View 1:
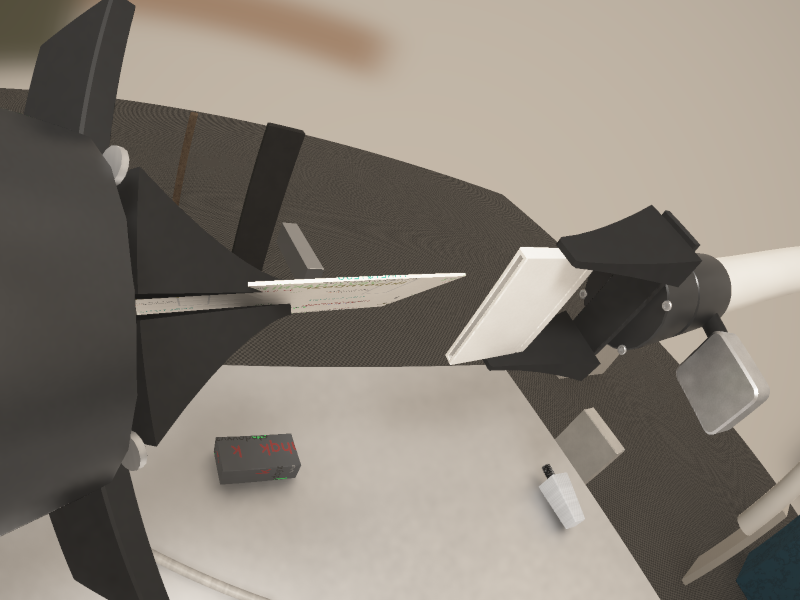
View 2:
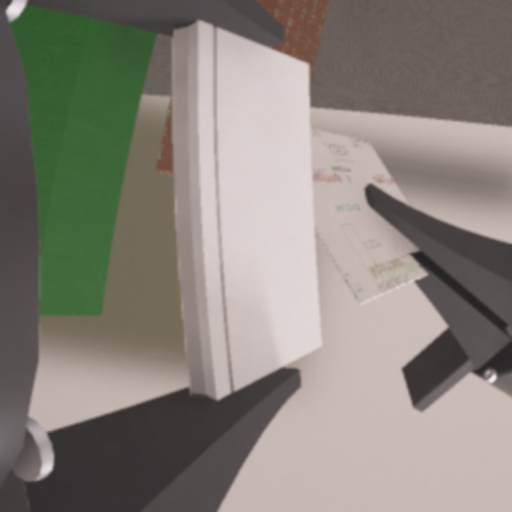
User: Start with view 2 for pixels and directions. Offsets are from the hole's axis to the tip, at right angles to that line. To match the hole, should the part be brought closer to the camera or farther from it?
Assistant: Closer

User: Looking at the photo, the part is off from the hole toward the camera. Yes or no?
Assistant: No
